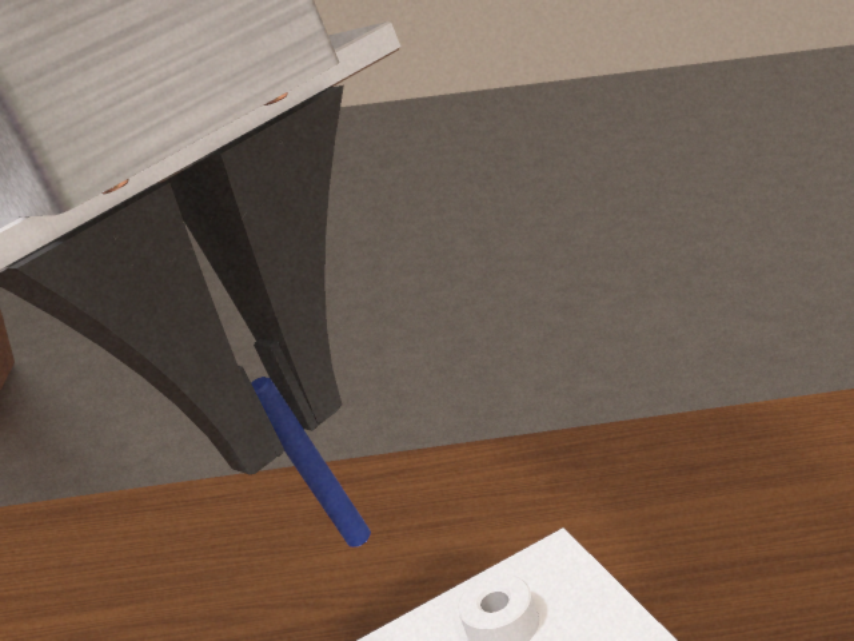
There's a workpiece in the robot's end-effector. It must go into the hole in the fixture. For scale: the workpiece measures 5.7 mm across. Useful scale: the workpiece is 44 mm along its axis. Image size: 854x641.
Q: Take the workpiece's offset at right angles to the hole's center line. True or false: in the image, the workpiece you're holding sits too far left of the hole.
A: True
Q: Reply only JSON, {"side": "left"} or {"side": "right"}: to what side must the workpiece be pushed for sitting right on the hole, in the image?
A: {"side": "right"}
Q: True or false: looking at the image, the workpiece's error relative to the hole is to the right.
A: False
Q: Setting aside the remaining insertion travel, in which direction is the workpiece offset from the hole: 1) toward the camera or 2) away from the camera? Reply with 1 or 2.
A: 2
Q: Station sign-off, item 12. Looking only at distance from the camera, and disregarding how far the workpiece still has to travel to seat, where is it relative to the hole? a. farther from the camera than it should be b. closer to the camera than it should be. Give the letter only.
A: a
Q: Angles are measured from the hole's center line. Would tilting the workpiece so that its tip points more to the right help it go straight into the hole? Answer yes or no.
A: no
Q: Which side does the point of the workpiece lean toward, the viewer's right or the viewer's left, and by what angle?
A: The viewer's right, 10°
